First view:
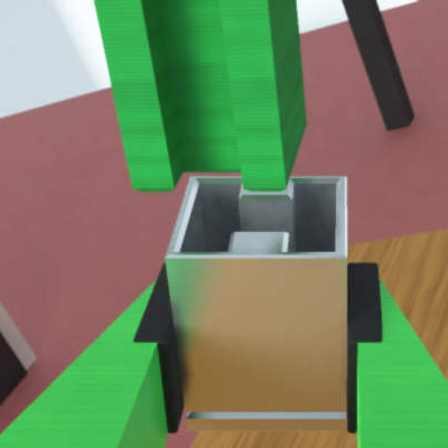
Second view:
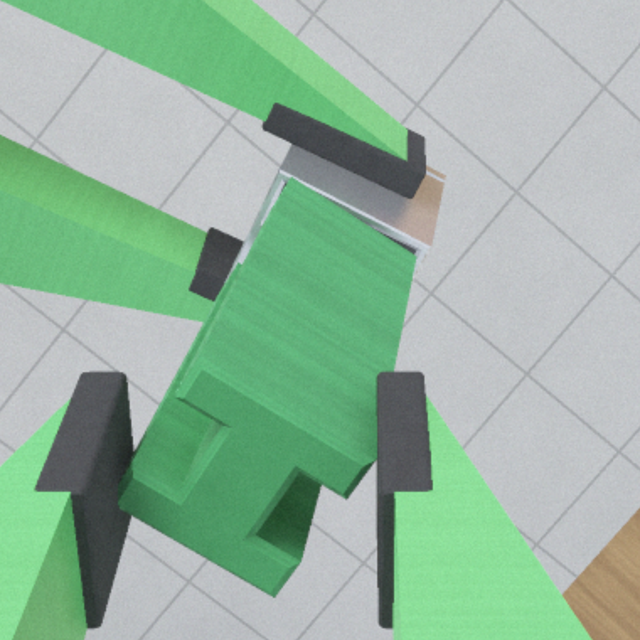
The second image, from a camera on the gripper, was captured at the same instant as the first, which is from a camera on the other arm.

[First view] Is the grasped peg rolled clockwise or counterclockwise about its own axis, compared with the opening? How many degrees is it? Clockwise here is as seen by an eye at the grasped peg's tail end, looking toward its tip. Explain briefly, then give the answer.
Across its tip, its midline runs from [160, 161] to [291, 160]
Matched to the opening, that would run from [159, 164] to [291, 157]
So it's rolled about 6° clockwise
Answer: 6° clockwise
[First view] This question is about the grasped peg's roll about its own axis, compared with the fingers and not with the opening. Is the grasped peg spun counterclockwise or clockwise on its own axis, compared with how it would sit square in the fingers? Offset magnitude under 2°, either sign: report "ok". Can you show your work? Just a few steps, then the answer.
Across its tip, its midline runs from [160, 161] to [291, 160]
Square in the fingers, that would run from [161, 177] to [286, 145]
So it's rolled about 32° clockwise
Answer: clockwise
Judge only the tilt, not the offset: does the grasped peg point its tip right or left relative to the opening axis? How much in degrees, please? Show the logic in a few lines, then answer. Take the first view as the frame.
Tip at [225, 160]
20 mm back along its center line: [209, 50]
If it were straight, that would be at [216, 49]
The difference has a component of 6.4 px left
At about 6.07 px/mm, that's 6.4 / 6.07 = 1.1 mm
Its tail end leans asin(1.1 / 20) = 3° that way, so its tip points right
Answer: 3° right
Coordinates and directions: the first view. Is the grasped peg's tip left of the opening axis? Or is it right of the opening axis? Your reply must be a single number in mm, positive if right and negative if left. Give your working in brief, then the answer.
Tip at [225, 160], opening at [262, 212]
Gap along the axis ≈ 11.2 mm
Pushed straight in, it lands at [229, 216]
Its miss has a component of 32.8 px left
Scale that way ≈ 5.39 px/mm
Offset = 32.8 / 5.39 = 6.1 mm
Answer: -6.1
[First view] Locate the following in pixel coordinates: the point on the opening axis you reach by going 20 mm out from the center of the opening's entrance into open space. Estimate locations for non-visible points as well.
[256, 110]
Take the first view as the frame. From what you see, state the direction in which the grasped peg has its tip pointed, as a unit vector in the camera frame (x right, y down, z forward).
[0.05, 0.81, 0.58]
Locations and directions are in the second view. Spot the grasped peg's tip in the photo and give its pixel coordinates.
[317, 272]
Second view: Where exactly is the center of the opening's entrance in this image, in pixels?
[319, 278]
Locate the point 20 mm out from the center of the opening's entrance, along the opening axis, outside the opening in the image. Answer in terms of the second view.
[303, 323]
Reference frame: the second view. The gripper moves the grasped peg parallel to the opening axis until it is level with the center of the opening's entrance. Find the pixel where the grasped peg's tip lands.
[326, 249]
